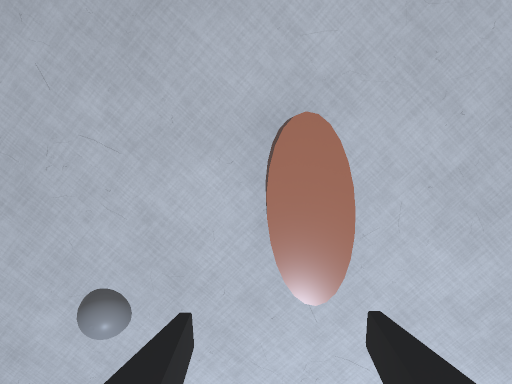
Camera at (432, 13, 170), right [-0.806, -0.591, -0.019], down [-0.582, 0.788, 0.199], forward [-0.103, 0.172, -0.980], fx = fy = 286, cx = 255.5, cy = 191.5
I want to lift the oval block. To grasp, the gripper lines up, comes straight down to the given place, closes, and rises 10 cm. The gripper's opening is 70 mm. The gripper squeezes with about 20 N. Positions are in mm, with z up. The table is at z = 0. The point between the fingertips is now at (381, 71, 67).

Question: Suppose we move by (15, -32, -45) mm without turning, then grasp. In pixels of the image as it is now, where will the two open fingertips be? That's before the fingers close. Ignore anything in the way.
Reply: (222, 215) and (353, 213)

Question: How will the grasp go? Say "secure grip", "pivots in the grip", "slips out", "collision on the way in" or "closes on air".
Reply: secure grip

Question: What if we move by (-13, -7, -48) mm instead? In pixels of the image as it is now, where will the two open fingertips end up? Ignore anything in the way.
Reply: (238, 276) and (362, 275)

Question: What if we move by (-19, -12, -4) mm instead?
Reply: (249, 327) and (419, 325)

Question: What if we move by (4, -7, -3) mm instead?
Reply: (195, 306) and (367, 305)

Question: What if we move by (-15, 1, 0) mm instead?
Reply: (220, 350) and (391, 349)
